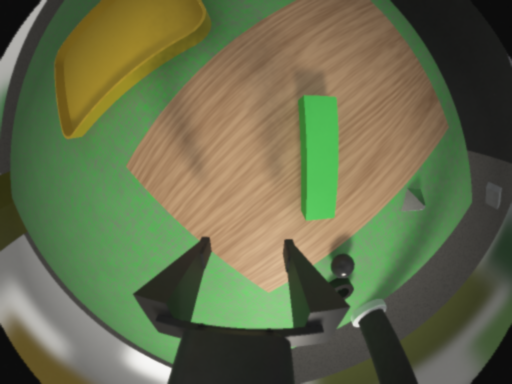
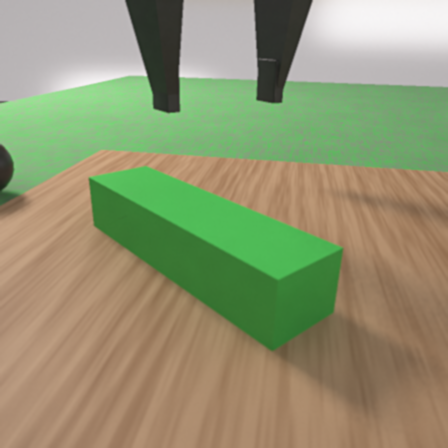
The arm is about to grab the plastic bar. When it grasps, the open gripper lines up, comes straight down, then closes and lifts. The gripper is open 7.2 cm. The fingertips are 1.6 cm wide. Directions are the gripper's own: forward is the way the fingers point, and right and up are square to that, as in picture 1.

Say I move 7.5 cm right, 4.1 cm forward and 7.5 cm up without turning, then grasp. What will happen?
It's held firmly, and lifts cleanly.

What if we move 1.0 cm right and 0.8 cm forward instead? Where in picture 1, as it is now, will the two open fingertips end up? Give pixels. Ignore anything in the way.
[222, 240] and [291, 242]

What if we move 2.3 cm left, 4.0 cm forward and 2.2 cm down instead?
[202, 239] and [259, 241]

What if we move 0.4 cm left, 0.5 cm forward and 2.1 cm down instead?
[210, 257] and [277, 259]

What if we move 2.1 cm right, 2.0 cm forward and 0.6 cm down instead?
[234, 239] and [299, 240]

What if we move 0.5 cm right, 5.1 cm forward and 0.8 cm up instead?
[224, 215] and [283, 217]
